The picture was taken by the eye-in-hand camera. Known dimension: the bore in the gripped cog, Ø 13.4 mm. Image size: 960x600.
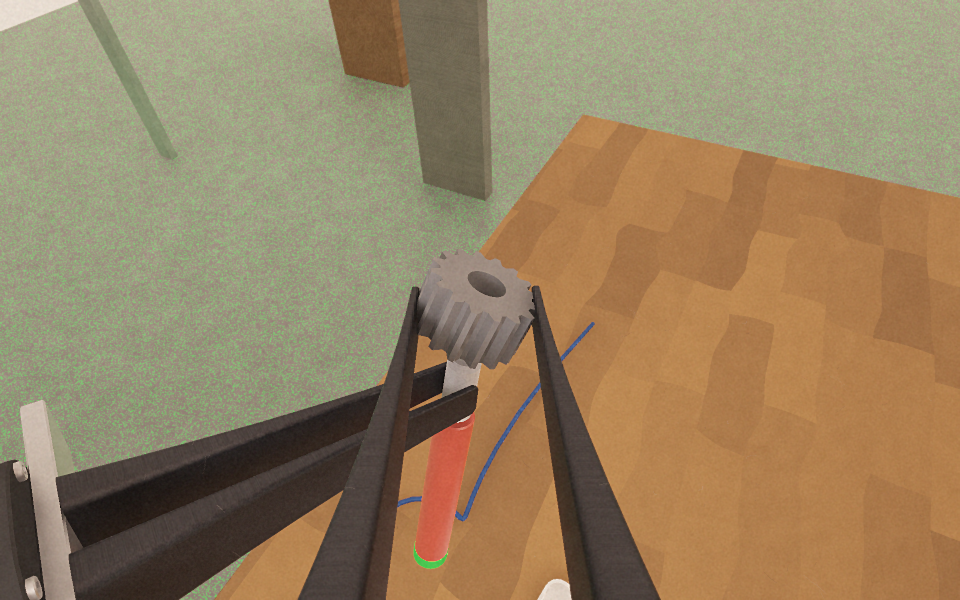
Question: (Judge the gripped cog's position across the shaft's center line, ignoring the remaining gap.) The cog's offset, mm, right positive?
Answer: -1.9 mm
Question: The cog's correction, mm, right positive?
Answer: 1.9 mm
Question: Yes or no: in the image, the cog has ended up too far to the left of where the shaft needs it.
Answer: Yes
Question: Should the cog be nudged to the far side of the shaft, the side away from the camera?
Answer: No
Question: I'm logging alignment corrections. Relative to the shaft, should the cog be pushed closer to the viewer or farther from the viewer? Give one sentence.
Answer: It should be pushed closer to the viewer.
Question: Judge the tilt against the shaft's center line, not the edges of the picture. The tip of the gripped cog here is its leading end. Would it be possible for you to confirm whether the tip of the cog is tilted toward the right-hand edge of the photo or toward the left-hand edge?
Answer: It is tilted toward the left-hand edge.
